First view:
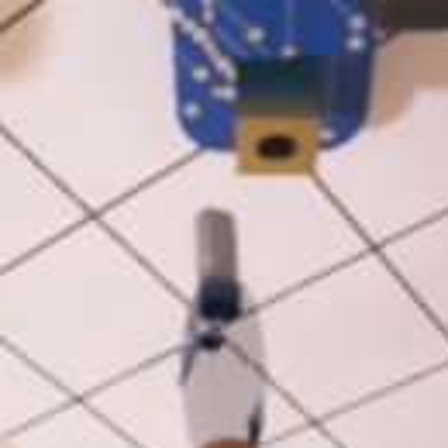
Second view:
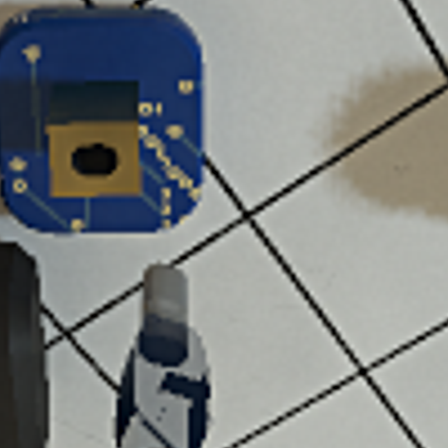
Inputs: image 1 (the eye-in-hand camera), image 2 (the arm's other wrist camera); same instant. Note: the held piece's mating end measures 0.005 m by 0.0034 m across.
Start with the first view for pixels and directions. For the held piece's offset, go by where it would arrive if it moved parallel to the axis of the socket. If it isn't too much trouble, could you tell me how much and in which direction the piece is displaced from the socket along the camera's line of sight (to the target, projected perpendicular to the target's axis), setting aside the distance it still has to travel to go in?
5.2 mm toward the camera

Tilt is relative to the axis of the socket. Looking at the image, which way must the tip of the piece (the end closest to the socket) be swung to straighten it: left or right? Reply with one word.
right

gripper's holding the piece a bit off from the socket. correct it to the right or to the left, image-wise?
to the right

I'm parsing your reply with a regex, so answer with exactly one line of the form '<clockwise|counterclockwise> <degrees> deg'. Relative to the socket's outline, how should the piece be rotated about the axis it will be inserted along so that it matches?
counterclockwise 20 deg

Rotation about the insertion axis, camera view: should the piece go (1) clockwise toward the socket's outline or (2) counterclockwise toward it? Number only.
2

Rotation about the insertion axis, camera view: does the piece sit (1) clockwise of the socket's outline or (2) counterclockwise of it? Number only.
1
